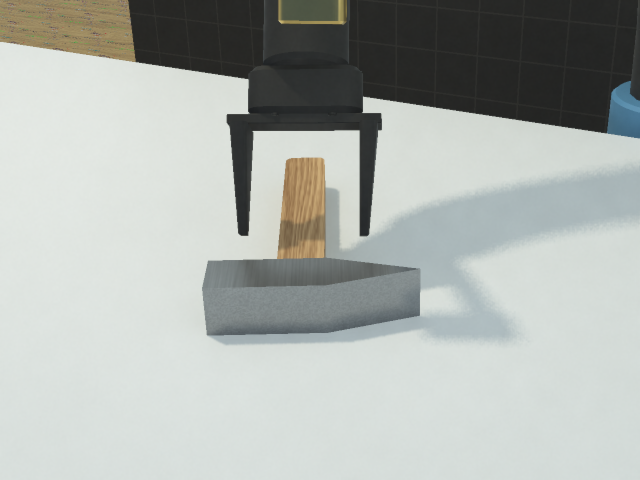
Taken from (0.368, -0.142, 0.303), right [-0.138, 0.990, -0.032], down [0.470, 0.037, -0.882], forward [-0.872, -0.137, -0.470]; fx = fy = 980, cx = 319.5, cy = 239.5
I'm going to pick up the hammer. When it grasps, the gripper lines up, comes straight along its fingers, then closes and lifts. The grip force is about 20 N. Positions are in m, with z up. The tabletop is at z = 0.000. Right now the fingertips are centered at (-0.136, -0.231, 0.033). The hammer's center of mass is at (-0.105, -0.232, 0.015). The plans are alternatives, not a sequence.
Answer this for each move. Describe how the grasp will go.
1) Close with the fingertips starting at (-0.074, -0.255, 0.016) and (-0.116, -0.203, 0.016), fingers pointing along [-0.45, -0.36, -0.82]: A finger hits the hammer on the way in.
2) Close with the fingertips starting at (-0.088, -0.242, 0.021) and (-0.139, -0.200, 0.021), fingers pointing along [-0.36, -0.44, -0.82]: A finger hits the hammer on the way in.
